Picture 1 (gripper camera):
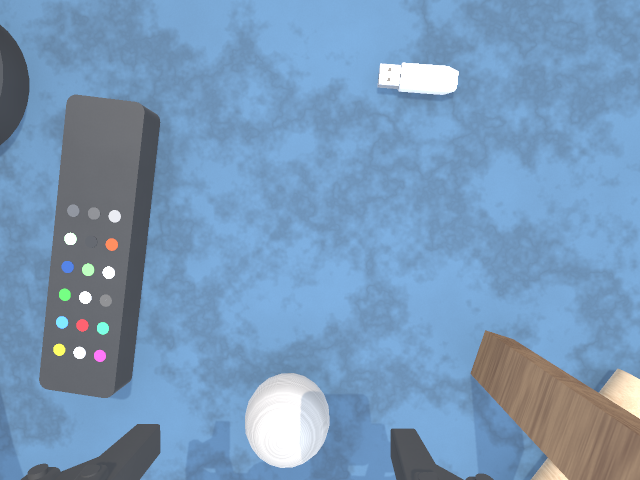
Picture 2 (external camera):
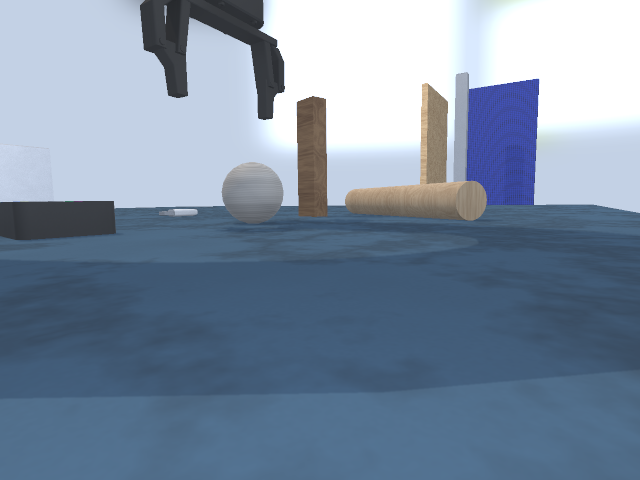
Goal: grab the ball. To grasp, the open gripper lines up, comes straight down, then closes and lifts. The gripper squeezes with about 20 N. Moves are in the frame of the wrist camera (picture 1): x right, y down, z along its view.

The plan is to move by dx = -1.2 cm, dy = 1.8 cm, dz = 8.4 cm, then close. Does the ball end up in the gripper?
Yes.

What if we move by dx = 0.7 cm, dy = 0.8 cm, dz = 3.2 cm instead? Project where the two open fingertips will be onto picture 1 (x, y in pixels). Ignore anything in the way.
[208, 416] and [392, 419]

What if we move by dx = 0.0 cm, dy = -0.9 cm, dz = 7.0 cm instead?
[217, 351] and [365, 353]

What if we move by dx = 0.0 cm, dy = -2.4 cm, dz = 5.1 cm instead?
[206, 333] and [369, 335]

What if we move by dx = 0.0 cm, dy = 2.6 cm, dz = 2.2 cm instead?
[184, 469] and [379, 474]

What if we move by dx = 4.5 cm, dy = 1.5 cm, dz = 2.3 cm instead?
[292, 443] and [489, 447]

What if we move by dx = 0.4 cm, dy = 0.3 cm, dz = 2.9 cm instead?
[199, 407] and [386, 410]

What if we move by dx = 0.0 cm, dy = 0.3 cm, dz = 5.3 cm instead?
[207, 386] and [369, 389]

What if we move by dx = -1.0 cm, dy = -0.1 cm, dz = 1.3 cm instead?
[151, 418] and [358, 422]
